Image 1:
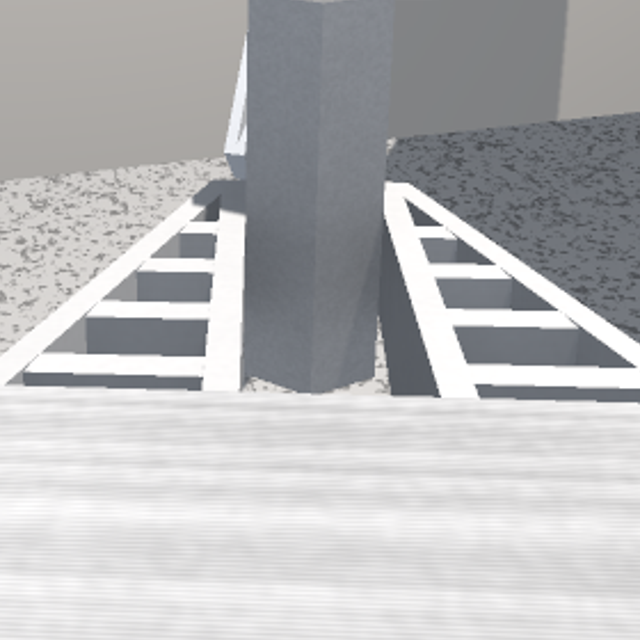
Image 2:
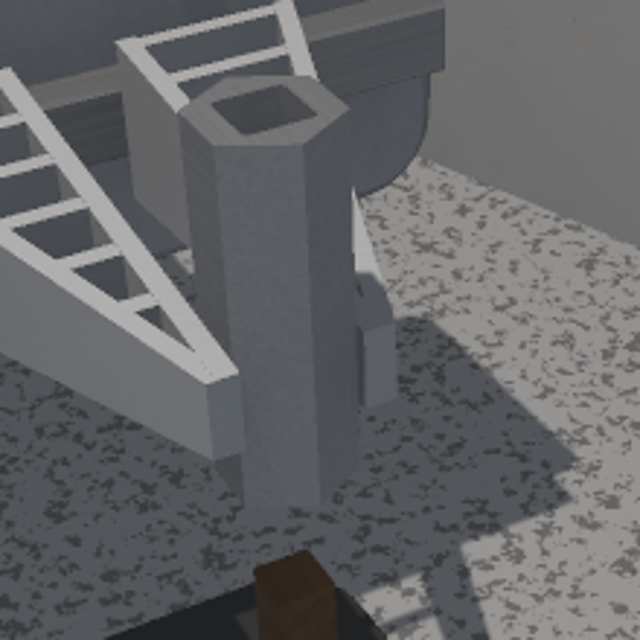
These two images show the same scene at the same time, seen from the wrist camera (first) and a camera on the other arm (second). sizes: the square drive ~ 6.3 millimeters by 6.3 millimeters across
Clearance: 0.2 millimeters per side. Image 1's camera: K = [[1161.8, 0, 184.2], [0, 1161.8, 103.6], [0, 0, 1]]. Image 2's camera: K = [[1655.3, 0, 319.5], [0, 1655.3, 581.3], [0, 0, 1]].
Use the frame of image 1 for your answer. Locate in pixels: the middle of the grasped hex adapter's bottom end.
(307, 357)
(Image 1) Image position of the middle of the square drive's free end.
(303, 477)
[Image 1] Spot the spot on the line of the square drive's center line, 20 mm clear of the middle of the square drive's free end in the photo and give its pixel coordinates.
(309, 299)
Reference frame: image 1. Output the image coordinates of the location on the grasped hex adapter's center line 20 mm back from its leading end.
(313, 164)
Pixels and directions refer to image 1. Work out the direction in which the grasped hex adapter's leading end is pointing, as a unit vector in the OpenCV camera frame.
[0.01, 0.94, 0.33]
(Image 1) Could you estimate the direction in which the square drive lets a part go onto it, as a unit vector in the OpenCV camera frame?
[0.01, 0.94, 0.33]
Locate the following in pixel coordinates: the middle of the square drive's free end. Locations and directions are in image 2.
(293, 576)
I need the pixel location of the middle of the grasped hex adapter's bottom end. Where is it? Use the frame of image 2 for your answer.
(286, 469)
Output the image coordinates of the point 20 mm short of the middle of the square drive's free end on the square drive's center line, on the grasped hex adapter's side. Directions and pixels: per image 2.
(283, 415)
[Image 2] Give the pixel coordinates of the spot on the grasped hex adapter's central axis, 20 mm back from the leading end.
(275, 288)
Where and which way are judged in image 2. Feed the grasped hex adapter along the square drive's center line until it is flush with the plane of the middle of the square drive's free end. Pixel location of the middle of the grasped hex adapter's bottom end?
(293, 576)
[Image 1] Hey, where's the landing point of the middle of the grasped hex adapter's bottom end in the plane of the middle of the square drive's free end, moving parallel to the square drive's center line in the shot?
(303, 477)
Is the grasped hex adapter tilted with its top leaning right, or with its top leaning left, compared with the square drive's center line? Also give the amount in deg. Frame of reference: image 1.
0°
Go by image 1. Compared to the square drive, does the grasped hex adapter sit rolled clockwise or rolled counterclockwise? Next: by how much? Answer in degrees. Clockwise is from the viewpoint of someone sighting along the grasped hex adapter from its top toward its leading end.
0°
